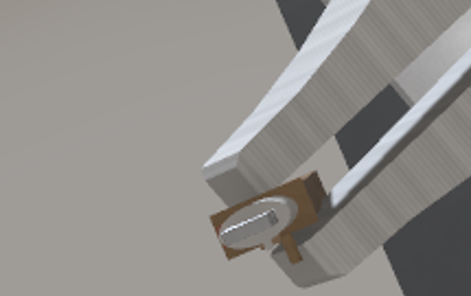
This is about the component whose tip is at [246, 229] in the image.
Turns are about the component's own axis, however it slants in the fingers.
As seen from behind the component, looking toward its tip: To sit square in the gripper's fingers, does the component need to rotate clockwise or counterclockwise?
Clockwise
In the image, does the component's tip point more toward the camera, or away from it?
Toward
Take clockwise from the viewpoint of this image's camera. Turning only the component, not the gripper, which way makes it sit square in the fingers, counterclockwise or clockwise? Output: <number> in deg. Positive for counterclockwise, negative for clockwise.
16
